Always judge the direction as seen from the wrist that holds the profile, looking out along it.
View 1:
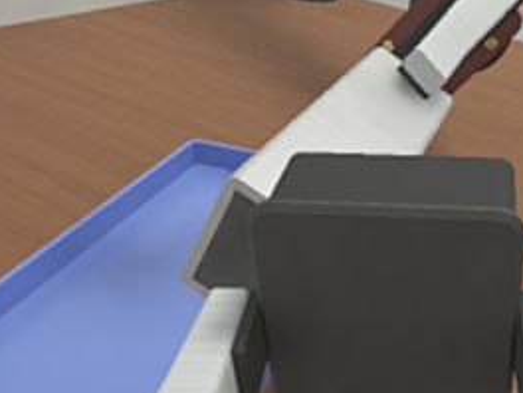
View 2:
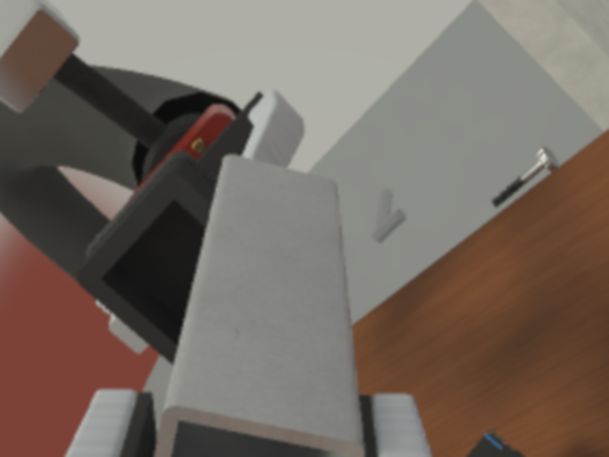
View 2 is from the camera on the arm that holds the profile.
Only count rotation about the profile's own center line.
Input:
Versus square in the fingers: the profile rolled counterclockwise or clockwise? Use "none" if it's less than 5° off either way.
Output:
clockwise
